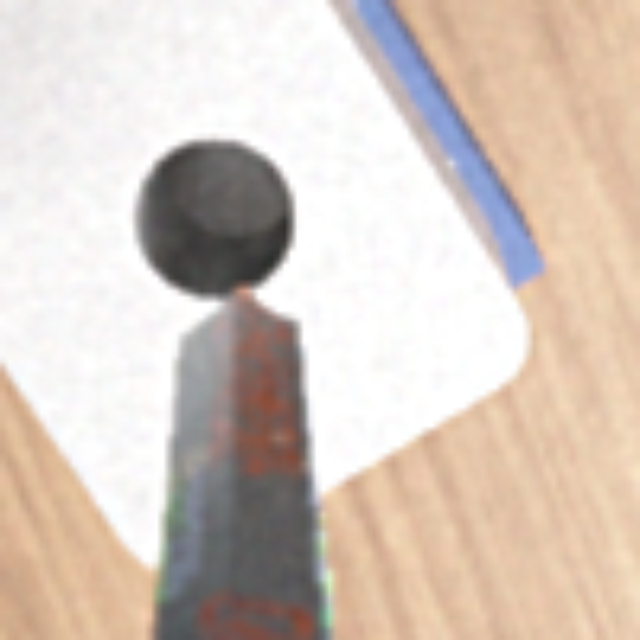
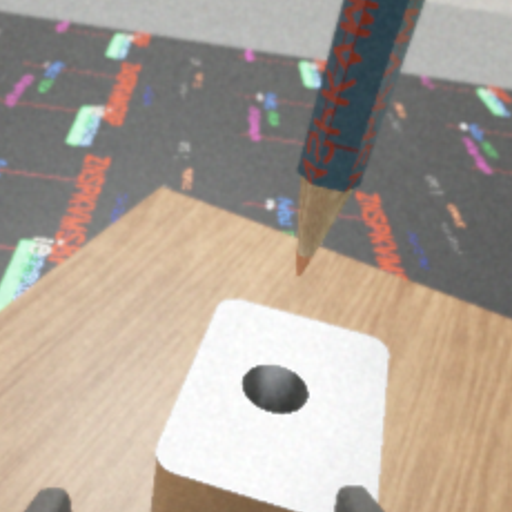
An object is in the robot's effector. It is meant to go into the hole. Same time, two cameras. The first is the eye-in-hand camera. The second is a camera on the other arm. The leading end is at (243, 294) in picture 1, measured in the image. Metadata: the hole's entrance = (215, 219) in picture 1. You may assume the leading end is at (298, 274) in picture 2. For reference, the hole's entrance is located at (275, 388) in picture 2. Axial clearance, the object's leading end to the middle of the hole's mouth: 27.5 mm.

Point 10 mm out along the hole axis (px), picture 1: (209, 238)
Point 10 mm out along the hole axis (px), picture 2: (285, 355)
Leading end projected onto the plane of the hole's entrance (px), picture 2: (267, 374)
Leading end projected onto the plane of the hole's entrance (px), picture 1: (257, 237)
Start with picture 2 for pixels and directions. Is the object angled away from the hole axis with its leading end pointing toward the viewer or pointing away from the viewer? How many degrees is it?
Toward, 5 degrees
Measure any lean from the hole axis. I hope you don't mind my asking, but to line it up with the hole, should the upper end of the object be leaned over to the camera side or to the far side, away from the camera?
Camera side
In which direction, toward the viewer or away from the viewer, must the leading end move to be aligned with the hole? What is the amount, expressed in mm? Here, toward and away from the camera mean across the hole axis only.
Toward, 3 mm
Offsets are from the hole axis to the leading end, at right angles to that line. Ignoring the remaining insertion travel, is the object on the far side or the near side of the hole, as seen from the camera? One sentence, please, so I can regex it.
It is on the far side.
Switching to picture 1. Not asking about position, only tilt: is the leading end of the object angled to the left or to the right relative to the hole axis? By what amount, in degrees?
Left, 3 degrees
